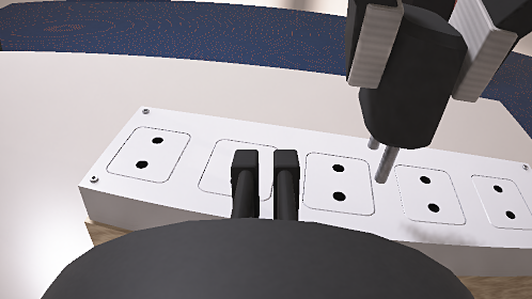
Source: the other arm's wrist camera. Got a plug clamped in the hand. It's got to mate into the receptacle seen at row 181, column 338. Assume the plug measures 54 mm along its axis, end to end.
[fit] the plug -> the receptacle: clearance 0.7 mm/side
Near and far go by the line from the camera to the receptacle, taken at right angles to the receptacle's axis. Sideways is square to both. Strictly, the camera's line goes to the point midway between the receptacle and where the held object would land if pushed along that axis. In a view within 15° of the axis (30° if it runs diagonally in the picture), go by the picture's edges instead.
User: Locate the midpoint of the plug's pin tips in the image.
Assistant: (376, 163)
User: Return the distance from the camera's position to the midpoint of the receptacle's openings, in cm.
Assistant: 15.9 cm
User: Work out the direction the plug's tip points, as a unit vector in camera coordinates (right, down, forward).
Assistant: [-0.13, 0.82, 0.56]
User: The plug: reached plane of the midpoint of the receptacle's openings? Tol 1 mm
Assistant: No
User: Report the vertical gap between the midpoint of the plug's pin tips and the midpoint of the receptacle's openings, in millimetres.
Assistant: 26.8 mm
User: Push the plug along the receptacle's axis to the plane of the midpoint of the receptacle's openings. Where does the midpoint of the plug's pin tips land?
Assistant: (358, 214)
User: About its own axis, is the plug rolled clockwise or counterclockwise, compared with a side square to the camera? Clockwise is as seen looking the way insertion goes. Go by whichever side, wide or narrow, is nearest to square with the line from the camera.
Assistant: Counterclockwise
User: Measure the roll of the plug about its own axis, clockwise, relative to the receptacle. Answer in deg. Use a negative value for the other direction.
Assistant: -1.8
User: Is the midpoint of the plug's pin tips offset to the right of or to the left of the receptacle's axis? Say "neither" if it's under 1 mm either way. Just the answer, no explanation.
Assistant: Right
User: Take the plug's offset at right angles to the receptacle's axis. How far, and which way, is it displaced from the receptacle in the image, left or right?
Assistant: 12.0 mm right
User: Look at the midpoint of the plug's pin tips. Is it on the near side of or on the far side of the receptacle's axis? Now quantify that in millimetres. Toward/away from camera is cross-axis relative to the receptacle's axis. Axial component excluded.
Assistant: Near side, 16.4 mm
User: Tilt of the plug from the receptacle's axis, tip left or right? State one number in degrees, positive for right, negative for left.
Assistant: -2.2
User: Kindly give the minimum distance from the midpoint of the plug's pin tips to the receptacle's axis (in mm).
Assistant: 20.3 mm
